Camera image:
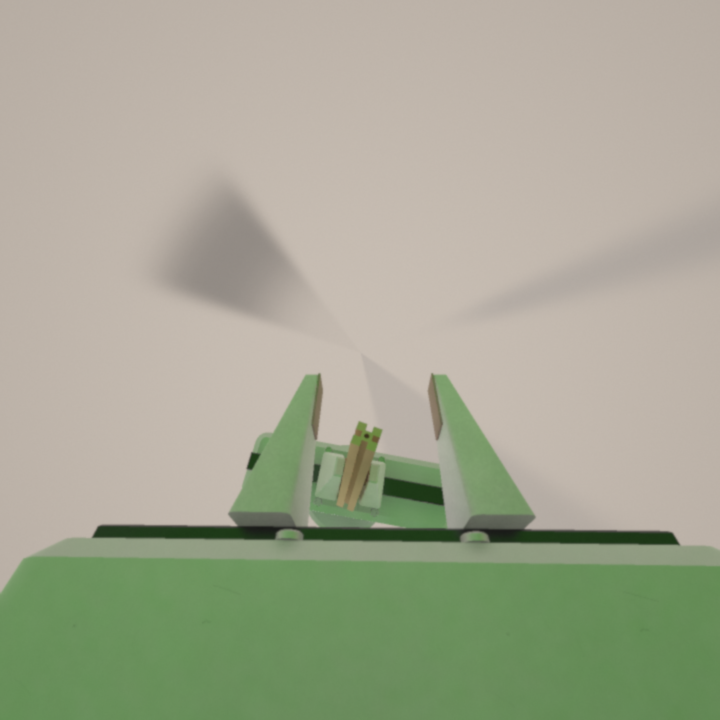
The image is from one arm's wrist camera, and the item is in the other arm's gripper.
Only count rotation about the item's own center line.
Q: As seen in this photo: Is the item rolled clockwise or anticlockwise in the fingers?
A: clockwise
